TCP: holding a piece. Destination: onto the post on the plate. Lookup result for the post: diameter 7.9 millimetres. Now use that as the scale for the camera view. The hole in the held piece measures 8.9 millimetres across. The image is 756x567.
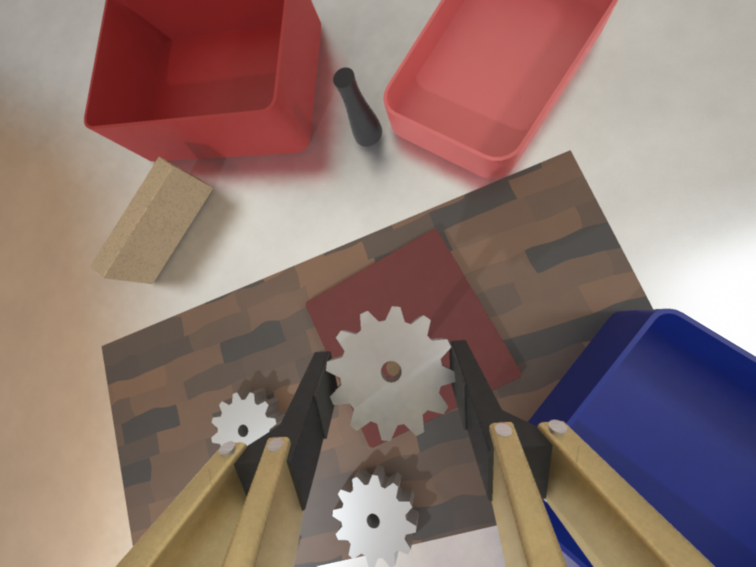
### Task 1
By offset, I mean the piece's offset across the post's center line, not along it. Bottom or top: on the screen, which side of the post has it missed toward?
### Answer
top
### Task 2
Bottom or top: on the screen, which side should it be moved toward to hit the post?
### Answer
bottom
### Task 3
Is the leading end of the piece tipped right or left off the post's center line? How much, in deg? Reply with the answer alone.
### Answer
left, 12°
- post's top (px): [394, 367]
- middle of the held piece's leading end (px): [390, 367]
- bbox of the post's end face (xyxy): [386, 359, 401, 375]
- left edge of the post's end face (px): [386, 367]
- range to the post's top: 15.8 cm
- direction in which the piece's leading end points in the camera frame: [0.00, 0.14, 0.99]
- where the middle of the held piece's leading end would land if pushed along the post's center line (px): [393, 364]
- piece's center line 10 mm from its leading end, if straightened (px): [386, 370]
